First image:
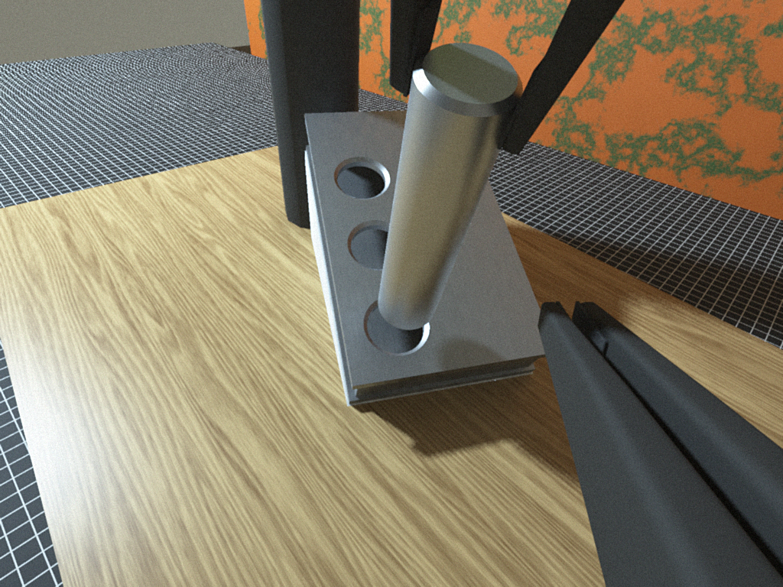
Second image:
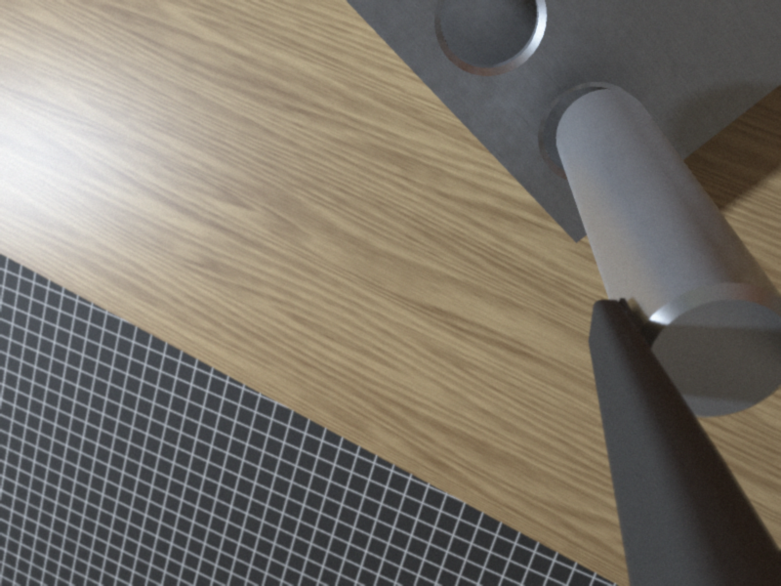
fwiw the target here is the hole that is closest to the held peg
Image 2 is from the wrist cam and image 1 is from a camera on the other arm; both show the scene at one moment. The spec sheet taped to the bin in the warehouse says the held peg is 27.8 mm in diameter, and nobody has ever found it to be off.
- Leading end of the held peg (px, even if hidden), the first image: (406, 305)
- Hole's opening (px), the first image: (396, 324)
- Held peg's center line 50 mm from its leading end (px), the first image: (423, 244)
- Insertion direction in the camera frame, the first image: [-0.13, 0.47, 0.87]
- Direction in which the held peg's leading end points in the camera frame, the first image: [-0.10, 0.49, 0.87]
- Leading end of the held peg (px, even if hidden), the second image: (601, 132)
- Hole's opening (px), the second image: (590, 134)
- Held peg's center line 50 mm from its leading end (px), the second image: (635, 196)
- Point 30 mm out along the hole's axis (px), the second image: (610, 167)
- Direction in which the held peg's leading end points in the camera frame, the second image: [0.07, -0.49, 0.87]
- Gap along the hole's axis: 14 mm
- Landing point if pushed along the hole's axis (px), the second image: (593, 119)
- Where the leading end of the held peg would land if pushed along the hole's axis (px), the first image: (401, 317)
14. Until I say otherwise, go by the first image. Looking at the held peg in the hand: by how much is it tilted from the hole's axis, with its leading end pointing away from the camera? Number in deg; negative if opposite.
0
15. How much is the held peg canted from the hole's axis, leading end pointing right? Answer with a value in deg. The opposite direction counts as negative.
+2
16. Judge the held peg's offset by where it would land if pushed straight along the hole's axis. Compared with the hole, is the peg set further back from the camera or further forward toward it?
Further back
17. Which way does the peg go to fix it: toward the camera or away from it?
Toward the camera, 5 mm.
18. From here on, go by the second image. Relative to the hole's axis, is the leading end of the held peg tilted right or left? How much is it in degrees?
Right, 2 degrees
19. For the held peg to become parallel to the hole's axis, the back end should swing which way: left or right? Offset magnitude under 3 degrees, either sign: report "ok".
ok
